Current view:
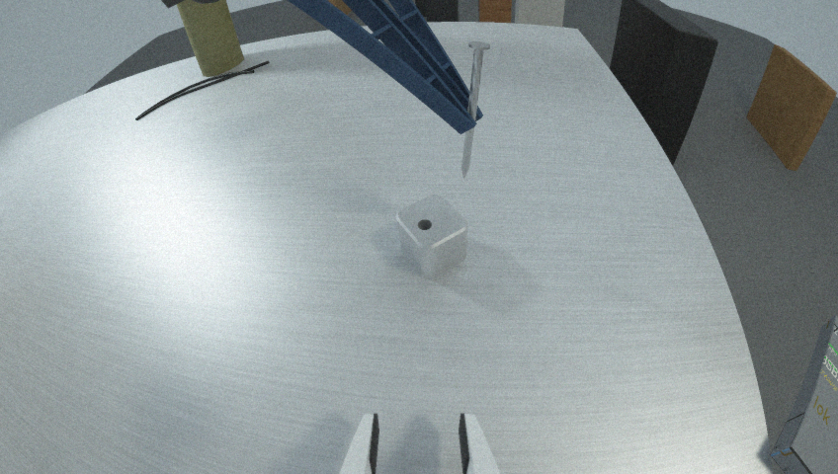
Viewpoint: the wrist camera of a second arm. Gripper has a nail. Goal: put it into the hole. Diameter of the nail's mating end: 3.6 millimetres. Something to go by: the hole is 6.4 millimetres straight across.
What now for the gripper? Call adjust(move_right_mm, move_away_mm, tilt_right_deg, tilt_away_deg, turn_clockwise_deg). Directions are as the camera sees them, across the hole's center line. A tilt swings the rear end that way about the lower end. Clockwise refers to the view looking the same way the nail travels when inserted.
adjust(-18.2, -15.0, -5, -4, 0)
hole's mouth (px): [424, 224]
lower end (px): [463, 177]
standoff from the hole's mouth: 14.0 mm
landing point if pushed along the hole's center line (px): [463, 200]
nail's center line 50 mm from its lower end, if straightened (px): [464, 75]
